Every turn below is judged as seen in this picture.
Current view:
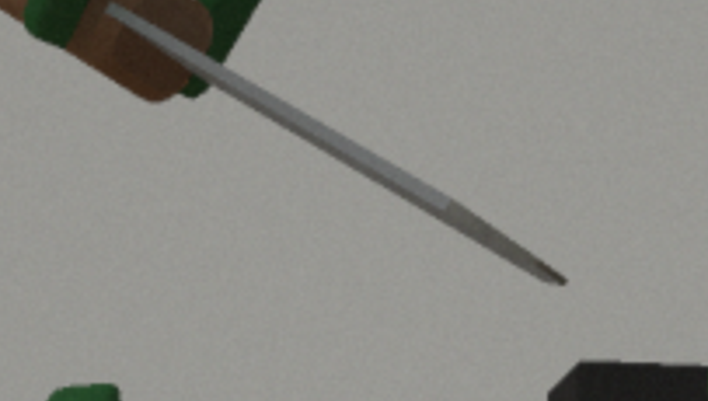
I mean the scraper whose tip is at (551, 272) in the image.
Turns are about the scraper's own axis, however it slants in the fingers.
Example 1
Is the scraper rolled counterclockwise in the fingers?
No
